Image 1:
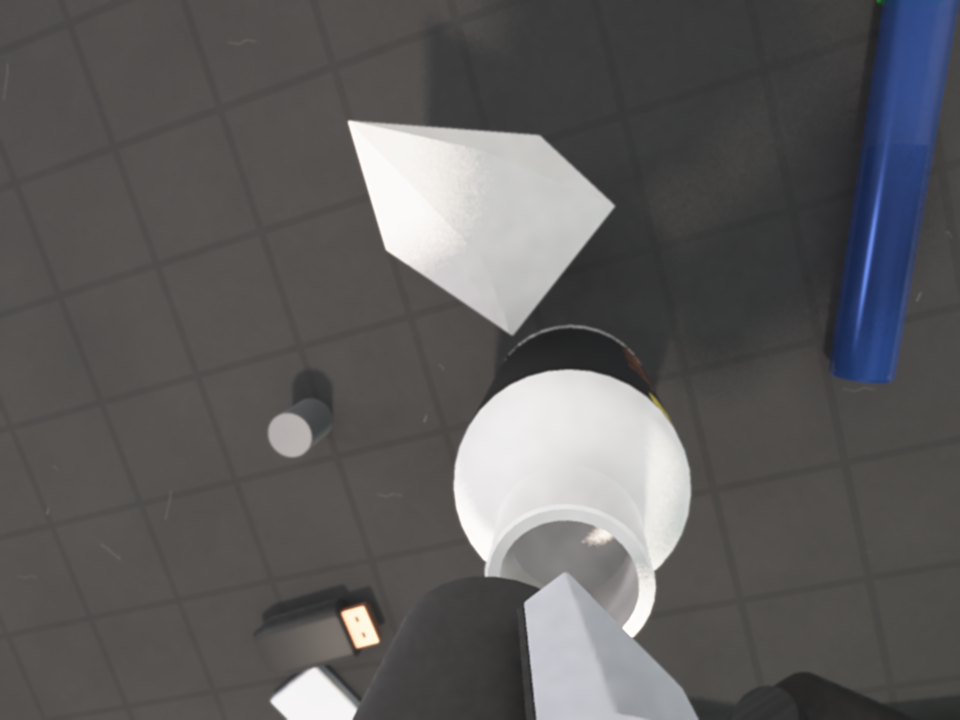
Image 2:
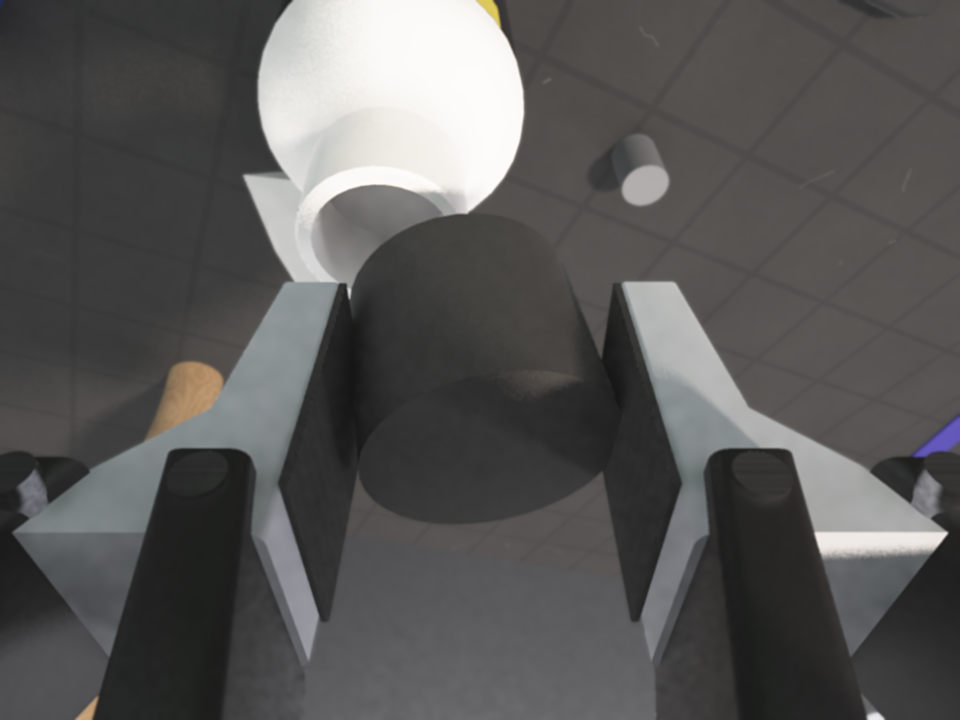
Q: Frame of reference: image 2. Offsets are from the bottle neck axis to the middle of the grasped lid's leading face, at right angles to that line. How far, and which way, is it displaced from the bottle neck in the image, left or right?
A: 11.3 mm right

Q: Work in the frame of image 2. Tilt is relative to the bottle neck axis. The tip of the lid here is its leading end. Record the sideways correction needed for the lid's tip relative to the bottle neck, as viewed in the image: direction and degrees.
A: Right, 7°
